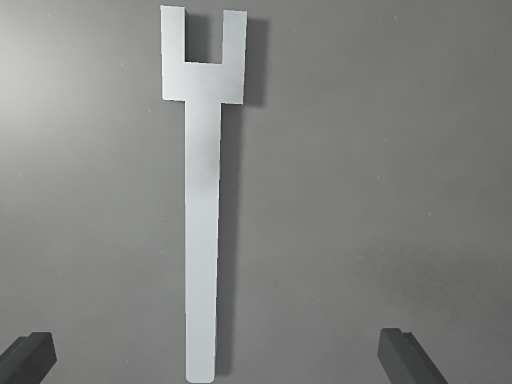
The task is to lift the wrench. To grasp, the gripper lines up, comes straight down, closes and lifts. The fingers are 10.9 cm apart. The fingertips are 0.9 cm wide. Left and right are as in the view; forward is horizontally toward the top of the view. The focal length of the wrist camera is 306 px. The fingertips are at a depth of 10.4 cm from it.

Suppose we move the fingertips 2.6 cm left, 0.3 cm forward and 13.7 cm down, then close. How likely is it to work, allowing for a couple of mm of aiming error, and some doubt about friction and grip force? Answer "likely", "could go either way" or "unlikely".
likely
